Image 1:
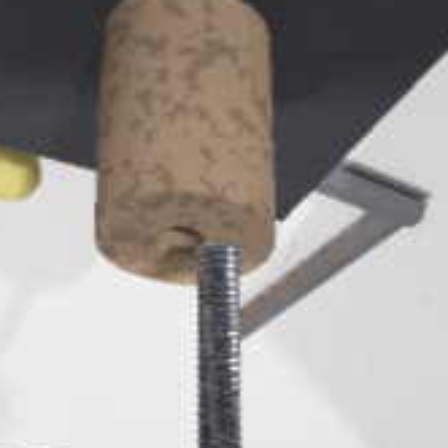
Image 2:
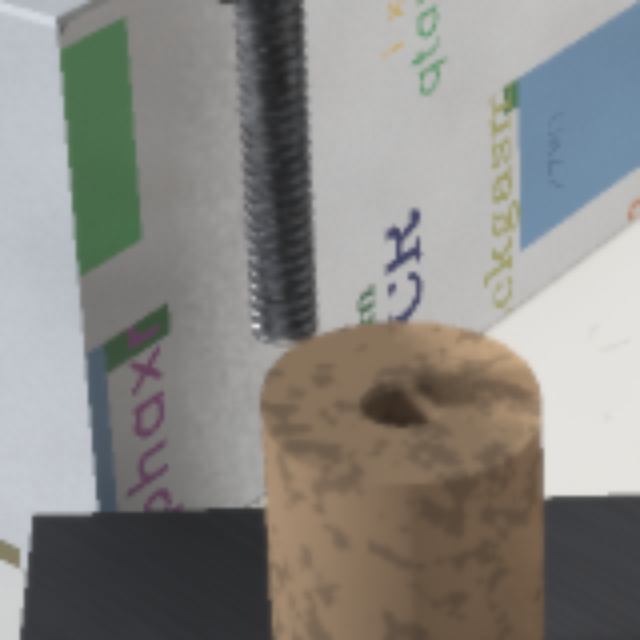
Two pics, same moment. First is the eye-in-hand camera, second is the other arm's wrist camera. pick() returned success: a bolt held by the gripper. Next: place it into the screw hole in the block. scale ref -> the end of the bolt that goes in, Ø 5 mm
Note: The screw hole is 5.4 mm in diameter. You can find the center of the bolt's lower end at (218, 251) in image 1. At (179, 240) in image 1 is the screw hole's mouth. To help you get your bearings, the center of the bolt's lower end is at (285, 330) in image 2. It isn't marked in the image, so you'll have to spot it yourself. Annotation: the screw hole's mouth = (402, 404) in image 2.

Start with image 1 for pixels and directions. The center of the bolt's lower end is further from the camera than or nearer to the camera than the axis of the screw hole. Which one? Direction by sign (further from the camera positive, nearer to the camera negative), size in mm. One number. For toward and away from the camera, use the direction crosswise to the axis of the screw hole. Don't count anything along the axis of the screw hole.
-7
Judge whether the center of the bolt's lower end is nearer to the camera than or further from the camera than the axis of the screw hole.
Nearer
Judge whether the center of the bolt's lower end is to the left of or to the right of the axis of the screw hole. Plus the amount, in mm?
Right, 5 mm
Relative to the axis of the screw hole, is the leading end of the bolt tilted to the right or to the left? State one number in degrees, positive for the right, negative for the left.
0
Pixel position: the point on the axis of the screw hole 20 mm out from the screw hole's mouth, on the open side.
(178, 388)
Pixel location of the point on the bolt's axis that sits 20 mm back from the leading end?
(219, 410)
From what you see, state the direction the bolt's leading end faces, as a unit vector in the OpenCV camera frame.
[0.01, -0.93, 0.37]
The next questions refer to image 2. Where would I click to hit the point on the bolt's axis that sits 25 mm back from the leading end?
(269, 14)
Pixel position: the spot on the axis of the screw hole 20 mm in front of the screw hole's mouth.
(395, 158)
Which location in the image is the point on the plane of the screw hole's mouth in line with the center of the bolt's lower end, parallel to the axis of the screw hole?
(288, 399)
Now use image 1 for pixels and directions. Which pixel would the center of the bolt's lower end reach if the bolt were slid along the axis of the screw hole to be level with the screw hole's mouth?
(217, 208)
